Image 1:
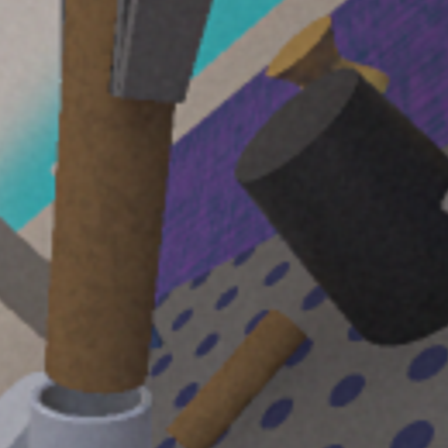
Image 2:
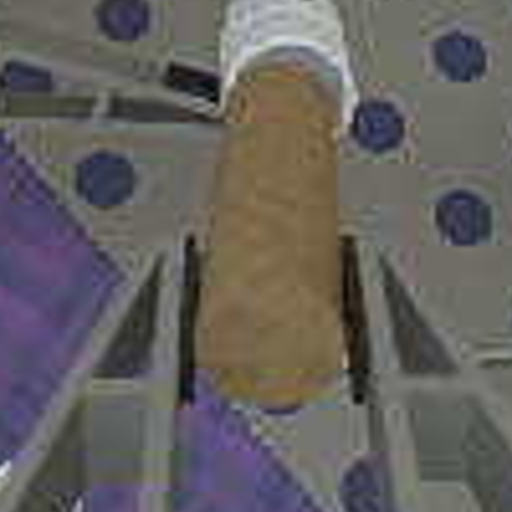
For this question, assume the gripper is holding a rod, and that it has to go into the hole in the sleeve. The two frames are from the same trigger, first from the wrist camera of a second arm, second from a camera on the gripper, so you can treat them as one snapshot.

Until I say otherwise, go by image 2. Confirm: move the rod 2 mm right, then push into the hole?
Not yet. Tilt the rod's back end 3° right and 3° closer to the camera, pivoting on its tip. Then make that move, and slide it straight in.
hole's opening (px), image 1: (90, 394)
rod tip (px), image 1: (95, 371)
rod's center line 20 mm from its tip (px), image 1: (105, 257)
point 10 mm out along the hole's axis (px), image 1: (91, 339)
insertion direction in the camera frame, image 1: [0.00, 0.94, 0.34]
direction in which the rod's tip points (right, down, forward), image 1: [-0.06, 0.93, 0.37]
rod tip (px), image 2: (279, 113)
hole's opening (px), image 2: (288, 100)
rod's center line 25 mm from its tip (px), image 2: (276, 189)
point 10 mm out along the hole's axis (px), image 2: (291, 124)
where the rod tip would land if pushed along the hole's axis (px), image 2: (278, 102)
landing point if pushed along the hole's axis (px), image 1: (95, 397)

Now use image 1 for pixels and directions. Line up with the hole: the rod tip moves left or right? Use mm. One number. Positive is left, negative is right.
1

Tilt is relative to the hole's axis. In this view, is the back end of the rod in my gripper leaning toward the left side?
No
